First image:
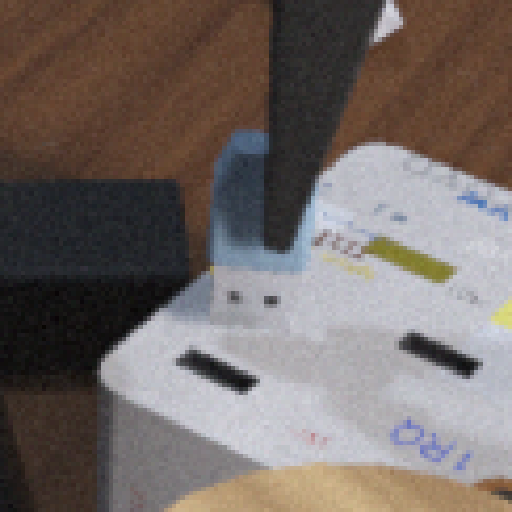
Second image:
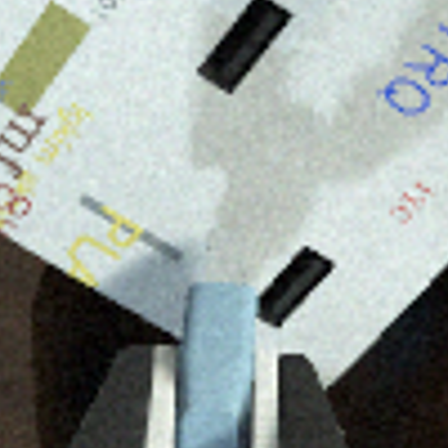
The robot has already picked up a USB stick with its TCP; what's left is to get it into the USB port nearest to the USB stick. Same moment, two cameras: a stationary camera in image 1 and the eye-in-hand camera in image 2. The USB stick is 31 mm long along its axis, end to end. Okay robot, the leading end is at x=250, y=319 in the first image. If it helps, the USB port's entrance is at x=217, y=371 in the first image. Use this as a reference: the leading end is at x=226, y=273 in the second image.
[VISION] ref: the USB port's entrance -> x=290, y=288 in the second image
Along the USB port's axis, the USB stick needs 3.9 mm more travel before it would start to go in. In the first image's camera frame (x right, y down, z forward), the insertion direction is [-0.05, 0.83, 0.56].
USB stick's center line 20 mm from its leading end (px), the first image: x=262, y=210
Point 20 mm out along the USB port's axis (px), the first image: x=224, y=260
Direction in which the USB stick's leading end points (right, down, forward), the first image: [-0.08, 0.82, 0.57]
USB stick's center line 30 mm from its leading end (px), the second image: x=209, y=441
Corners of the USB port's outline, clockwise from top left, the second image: x=304, y=244, x=337, y=264, x=277, y=329, x=245, y=311
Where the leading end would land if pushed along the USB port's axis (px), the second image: x=229, y=253
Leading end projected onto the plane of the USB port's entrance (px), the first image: x=248, y=340
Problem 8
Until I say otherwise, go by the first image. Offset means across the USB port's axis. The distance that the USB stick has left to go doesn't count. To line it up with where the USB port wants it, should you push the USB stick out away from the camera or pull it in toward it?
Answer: Pull in
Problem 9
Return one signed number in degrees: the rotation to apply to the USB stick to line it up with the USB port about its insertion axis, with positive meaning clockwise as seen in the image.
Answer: 31.5
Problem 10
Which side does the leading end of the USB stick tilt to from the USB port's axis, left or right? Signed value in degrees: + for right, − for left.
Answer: -1.9
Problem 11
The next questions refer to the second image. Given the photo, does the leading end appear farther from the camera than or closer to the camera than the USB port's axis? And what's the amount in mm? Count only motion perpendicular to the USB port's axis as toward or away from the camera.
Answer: Closer, 4.0 mm
